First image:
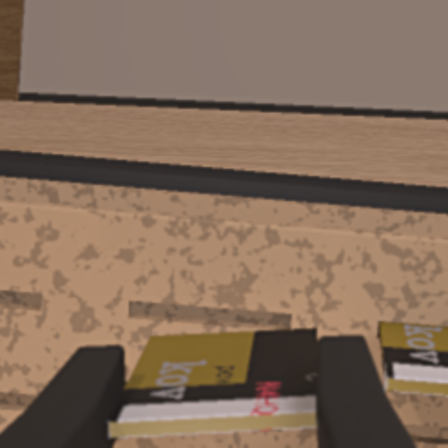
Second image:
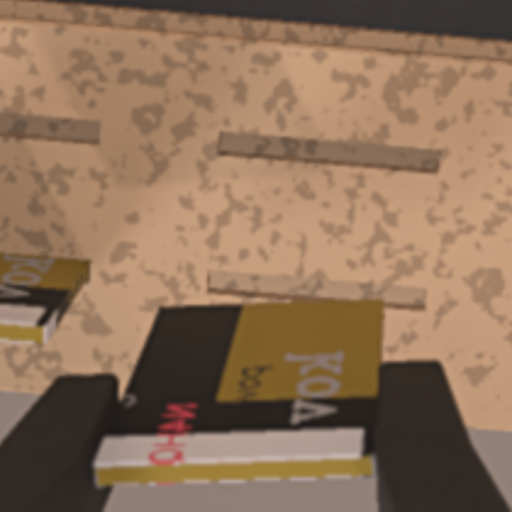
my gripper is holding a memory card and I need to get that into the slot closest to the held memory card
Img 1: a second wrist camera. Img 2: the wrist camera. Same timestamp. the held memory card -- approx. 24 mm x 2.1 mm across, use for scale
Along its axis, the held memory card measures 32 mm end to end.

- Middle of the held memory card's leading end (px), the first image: (234, 338)
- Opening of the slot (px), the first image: (210, 315)
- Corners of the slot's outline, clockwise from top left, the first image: (129, 300), (292, 313), (290, 331), (128, 318)
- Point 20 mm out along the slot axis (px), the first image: (193, 371)
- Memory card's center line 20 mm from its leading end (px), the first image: (222, 387)
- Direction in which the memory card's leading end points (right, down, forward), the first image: [-0.03, -0.01, 1.00]
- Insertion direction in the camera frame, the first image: [-0.02, -0.09, 1.00]
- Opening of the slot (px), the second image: (316, 290)
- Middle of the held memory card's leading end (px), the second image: (272, 310)
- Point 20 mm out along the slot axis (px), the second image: (305, 359)
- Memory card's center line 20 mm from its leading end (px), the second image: (250, 402)
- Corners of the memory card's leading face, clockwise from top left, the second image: (159, 305), (383, 297), (384, 316), (161, 323)
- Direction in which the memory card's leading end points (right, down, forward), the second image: [0.00, -0.17, 0.99]
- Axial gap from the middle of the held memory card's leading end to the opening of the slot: 8 mm
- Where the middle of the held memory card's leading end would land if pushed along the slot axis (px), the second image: (278, 286)
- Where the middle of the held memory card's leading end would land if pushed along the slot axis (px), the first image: (238, 318)
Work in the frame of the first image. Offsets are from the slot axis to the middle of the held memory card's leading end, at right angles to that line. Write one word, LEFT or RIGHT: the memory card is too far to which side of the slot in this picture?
RIGHT
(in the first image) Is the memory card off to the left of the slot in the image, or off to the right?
It's off to the right.
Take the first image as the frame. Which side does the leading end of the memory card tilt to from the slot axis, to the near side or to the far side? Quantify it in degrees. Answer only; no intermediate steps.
4.6° to the far side
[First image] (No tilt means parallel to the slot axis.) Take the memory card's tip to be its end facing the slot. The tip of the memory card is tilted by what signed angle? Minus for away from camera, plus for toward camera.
-4.6°
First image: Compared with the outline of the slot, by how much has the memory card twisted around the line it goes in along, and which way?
Anticlockwise, 7.3°.
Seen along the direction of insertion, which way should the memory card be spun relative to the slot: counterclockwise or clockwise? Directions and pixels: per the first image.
It should be spun clockwise.
